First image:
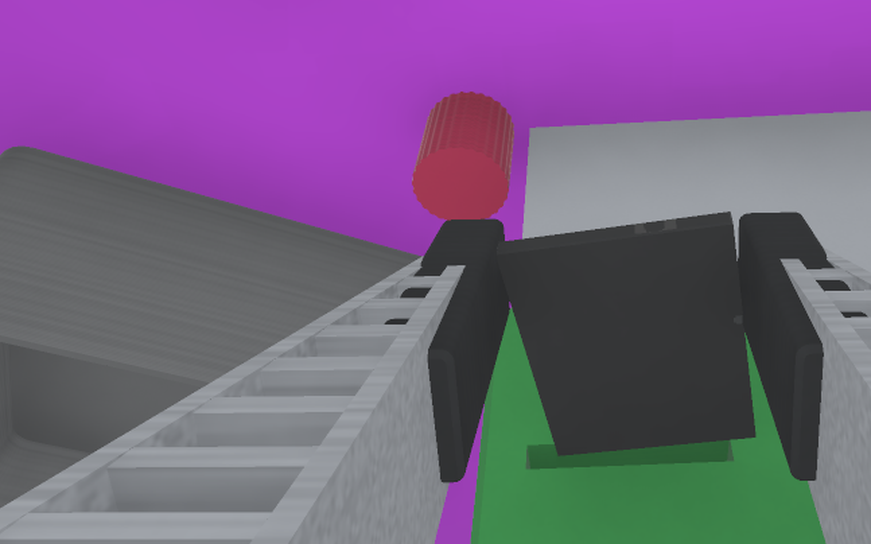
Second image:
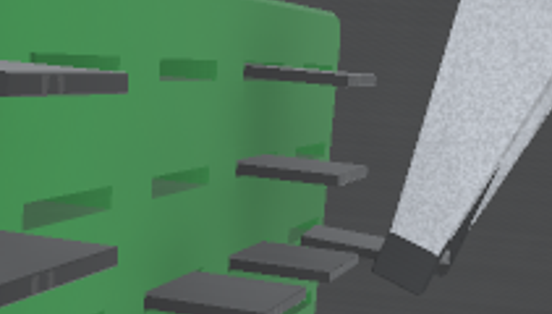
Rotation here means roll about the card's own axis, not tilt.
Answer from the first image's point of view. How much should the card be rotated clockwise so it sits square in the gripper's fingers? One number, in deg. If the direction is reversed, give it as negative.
-0.3
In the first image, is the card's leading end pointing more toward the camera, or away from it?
away
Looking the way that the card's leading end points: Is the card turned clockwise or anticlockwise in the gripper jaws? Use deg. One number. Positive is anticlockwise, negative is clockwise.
-0.3
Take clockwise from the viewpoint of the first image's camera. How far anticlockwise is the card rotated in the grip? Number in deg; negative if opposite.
-0.3
